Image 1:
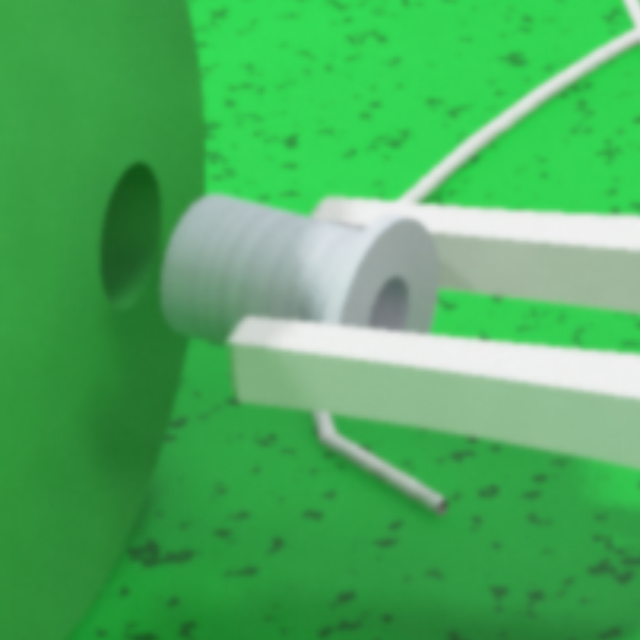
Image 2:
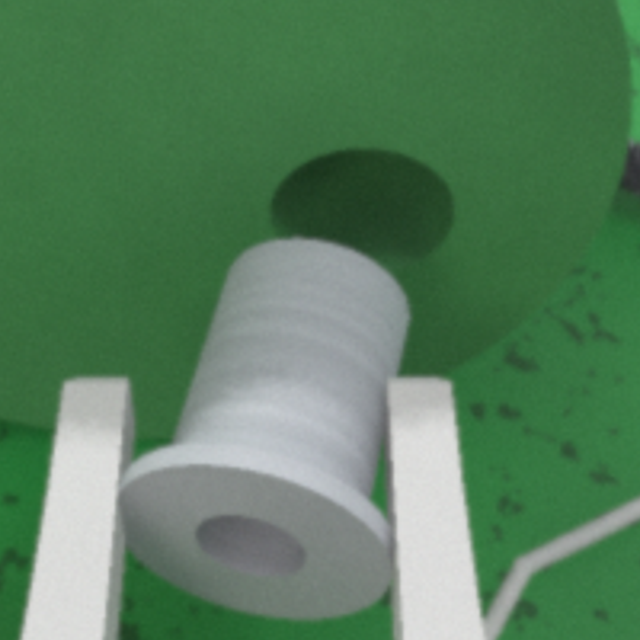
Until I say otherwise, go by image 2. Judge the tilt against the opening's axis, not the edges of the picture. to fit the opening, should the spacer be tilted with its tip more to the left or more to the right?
left
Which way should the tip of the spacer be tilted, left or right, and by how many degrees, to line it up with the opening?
Left, 11.4 degrees
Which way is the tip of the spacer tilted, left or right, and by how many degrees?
Right, 11.4 degrees
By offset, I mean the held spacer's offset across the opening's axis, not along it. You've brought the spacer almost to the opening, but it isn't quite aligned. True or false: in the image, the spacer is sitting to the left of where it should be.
True
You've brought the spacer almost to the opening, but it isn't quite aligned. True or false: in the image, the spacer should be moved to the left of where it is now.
False
